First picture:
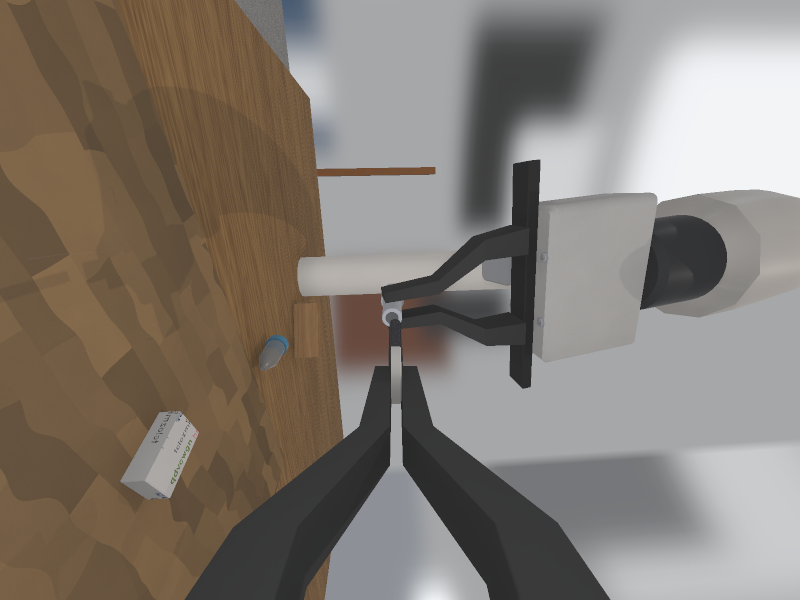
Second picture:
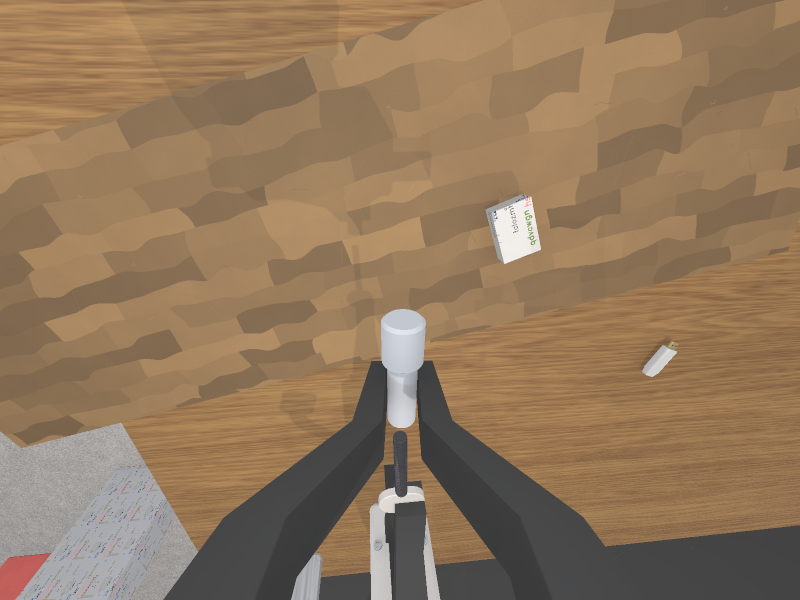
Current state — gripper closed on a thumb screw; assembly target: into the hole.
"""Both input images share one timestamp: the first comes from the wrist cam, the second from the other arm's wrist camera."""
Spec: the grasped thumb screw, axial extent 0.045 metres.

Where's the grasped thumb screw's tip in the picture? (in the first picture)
[395, 323]
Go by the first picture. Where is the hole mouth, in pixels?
[392, 318]
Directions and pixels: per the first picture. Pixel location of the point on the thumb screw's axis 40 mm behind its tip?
[396, 377]
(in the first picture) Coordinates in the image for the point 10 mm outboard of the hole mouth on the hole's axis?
[391, 326]
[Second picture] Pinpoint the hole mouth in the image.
[401, 417]
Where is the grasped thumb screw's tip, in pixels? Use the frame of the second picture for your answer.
[400, 436]
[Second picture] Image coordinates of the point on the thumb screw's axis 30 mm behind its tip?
[401, 487]
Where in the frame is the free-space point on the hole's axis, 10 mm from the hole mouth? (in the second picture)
[400, 436]
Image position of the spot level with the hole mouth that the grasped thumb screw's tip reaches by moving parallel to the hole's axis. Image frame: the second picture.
[400, 420]
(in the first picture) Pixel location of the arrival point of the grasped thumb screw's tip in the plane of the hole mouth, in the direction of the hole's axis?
[395, 317]
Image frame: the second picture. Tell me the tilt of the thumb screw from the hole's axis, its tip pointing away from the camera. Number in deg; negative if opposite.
0
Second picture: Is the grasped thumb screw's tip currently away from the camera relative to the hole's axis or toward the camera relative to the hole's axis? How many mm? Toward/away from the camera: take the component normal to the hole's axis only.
Toward, 1.4 mm
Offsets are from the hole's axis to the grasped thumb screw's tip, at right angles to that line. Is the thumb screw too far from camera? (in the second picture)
No
